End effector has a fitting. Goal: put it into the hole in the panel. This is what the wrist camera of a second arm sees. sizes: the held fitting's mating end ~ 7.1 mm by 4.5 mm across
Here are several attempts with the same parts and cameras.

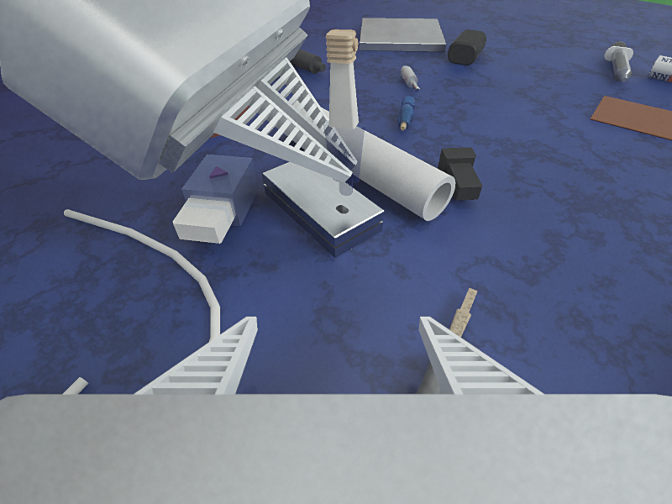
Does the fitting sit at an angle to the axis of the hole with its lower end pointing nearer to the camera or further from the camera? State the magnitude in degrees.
3° nearer
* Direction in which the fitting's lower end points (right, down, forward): [0.05, 0.73, 0.69]

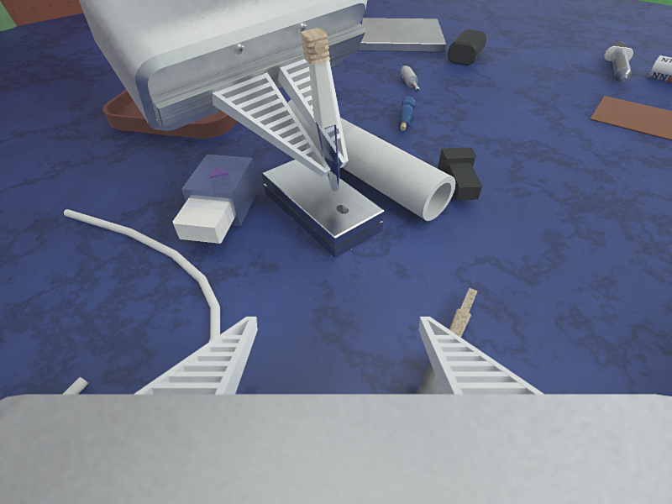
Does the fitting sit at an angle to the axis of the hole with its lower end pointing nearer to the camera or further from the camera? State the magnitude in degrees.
1° nearer
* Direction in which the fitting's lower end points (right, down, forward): [0.11, 0.70, 0.70]

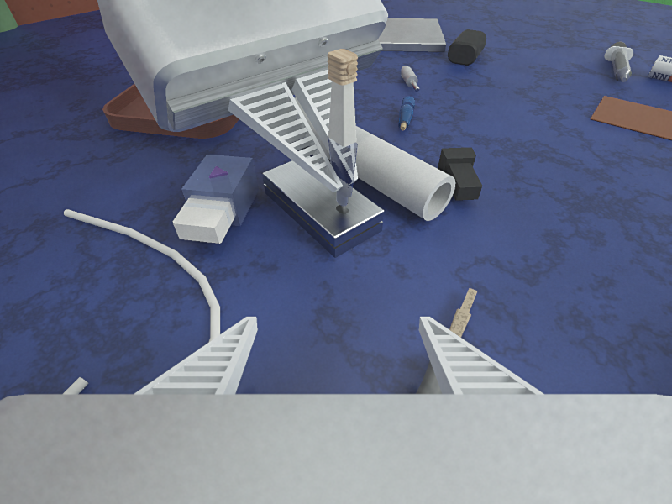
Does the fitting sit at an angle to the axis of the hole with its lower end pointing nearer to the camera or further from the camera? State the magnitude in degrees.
0°
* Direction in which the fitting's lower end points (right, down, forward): [0.01, 0.70, 0.72]

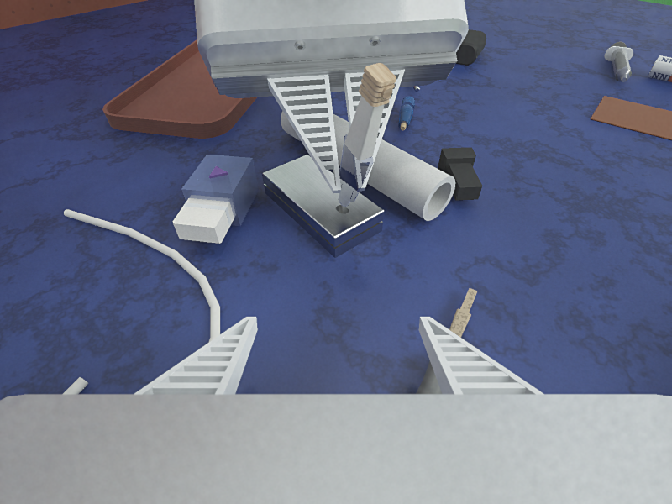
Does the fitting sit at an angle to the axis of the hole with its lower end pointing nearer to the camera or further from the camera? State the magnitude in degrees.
13° further
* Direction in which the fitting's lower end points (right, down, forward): [-0.16, 0.51, 0.85]

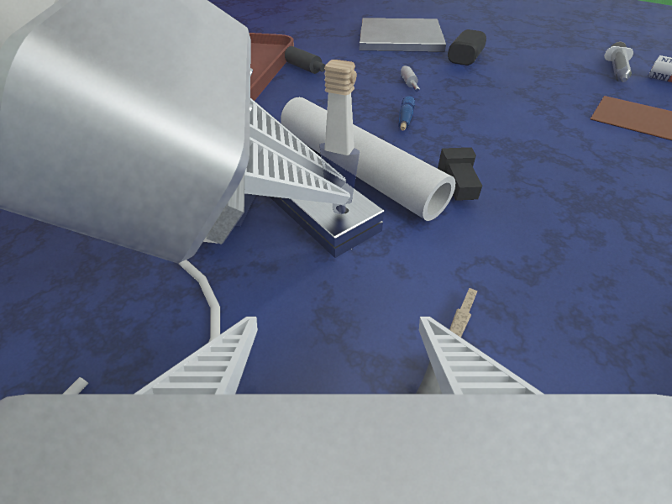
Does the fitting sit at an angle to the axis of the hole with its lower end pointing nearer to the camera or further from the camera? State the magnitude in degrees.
0°
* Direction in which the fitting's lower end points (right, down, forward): [0.00, 0.69, 0.72]

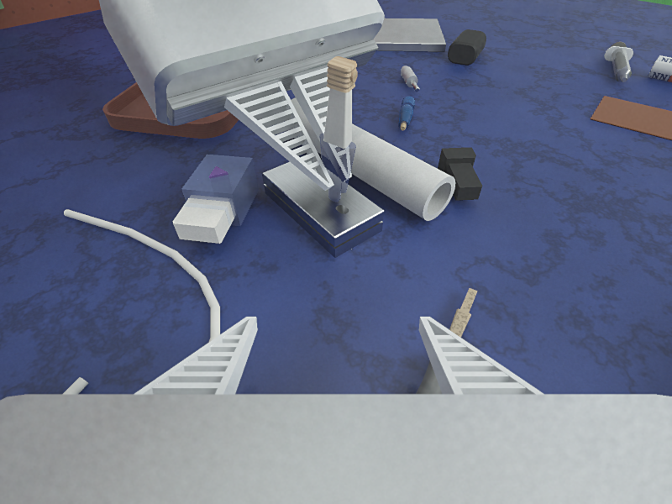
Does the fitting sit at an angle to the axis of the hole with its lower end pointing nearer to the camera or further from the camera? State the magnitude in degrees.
5° further
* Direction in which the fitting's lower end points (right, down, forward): [-0.05, 0.64, 0.77]

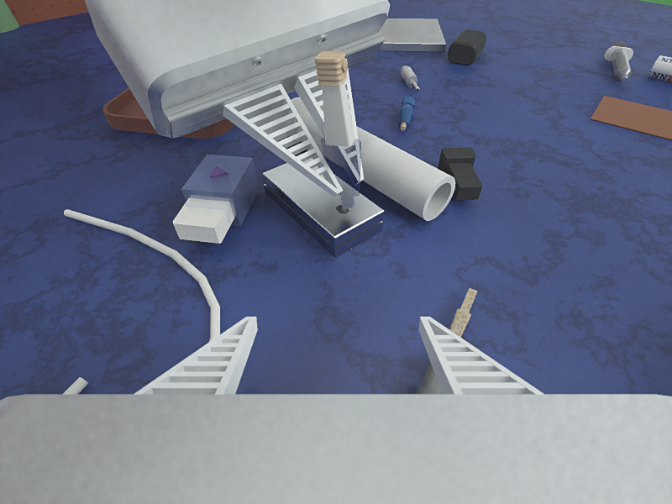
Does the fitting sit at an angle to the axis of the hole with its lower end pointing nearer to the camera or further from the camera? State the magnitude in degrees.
0°
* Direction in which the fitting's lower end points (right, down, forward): [0.12, 0.69, 0.72]

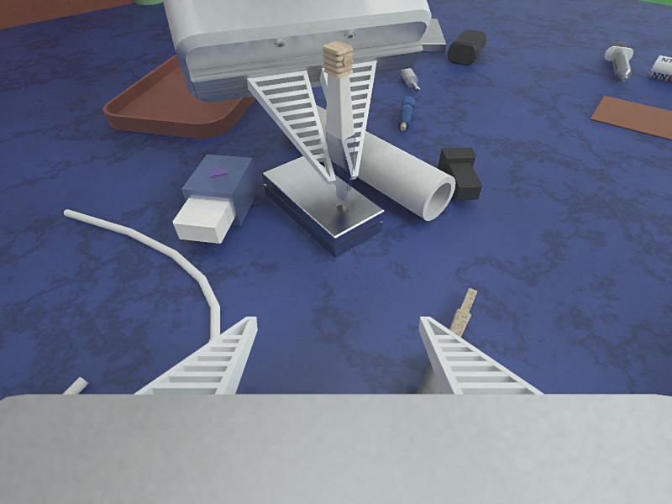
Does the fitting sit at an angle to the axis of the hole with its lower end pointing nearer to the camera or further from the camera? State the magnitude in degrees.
0°
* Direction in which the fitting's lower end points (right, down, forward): [0.03, 0.70, 0.71]
